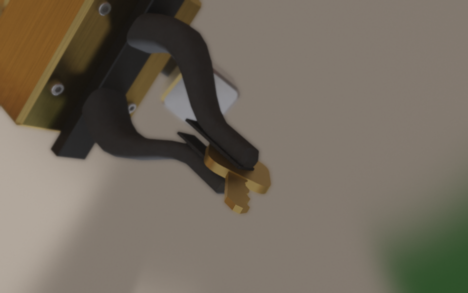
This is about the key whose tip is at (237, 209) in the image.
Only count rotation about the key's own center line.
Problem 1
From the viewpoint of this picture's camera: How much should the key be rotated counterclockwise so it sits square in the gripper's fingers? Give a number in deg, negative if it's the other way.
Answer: -6
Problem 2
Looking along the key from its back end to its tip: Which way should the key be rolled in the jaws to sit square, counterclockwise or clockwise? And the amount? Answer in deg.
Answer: 6 degrees counterclockwise
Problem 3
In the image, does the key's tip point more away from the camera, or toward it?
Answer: Toward
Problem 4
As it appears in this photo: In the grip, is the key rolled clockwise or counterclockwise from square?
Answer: Counterclockwise
